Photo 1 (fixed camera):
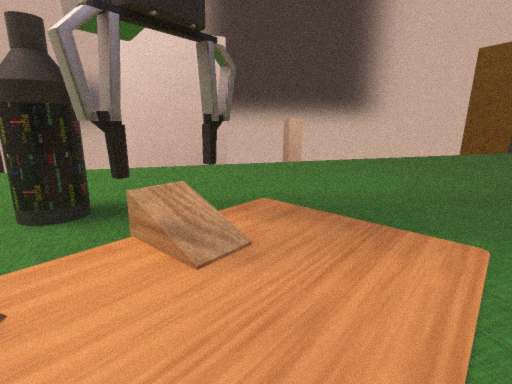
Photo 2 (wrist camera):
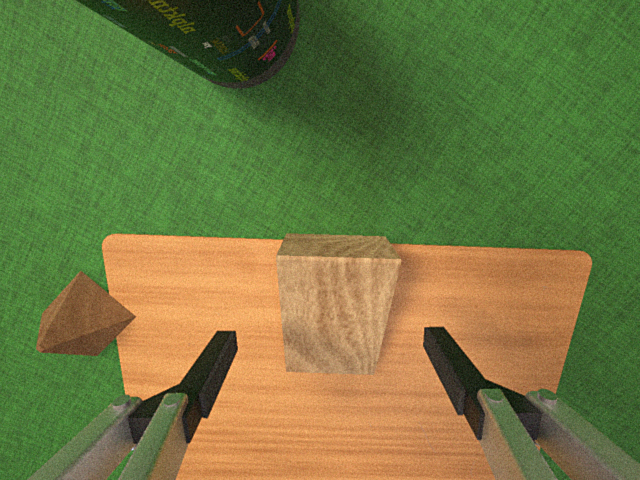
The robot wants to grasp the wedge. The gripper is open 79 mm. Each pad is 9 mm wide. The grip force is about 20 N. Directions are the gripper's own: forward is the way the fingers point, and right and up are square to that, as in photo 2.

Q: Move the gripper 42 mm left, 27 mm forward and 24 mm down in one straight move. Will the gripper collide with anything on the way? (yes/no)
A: no
